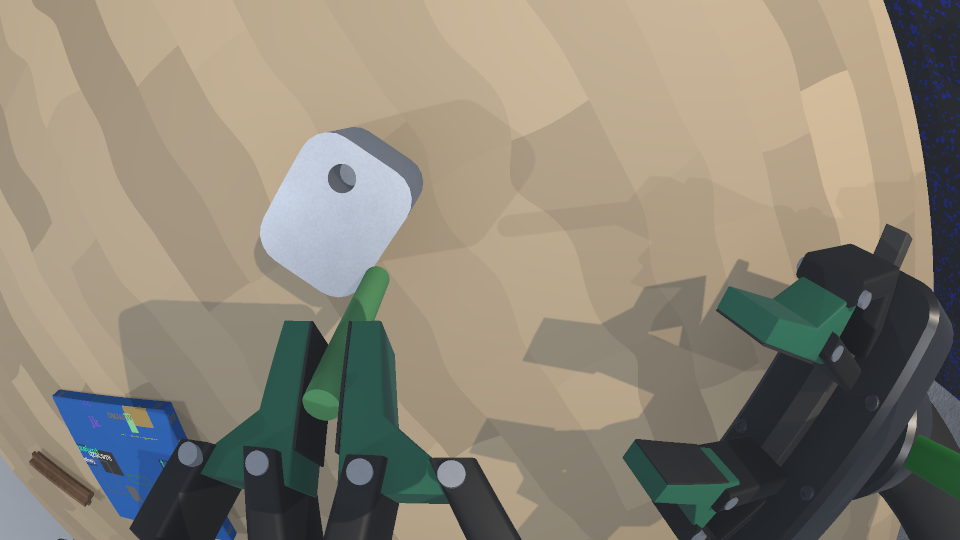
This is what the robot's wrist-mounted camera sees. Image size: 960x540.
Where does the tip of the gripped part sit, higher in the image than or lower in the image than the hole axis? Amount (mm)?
Lower, 29.0 mm
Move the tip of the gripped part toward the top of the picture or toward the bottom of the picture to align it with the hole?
Up
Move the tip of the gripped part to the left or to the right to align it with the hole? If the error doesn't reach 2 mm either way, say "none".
Left
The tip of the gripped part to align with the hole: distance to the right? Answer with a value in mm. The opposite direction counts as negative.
-8.8
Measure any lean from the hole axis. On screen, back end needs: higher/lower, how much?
Higher, 3°
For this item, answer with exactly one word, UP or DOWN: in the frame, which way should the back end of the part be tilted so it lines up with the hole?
UP
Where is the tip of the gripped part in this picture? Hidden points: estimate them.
[377, 278]
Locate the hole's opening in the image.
[341, 178]
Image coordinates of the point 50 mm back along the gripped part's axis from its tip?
[330, 382]
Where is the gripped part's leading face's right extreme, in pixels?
[389, 278]
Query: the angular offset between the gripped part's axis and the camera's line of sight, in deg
27°
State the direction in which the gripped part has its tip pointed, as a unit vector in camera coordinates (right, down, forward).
[-0.01, -0.40, 0.92]
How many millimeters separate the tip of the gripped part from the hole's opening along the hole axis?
2.1 mm
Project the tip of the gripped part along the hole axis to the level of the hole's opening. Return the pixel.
[378, 275]
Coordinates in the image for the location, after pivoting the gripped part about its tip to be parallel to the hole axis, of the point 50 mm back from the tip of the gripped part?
[328, 370]
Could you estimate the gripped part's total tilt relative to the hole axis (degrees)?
3°
